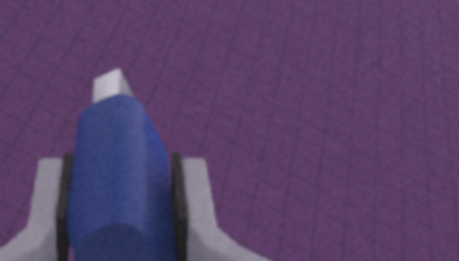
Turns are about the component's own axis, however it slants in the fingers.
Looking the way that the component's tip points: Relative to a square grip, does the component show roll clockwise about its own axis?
no
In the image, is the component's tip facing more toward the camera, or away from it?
away
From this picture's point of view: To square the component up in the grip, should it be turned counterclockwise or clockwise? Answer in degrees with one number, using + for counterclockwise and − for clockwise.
-26
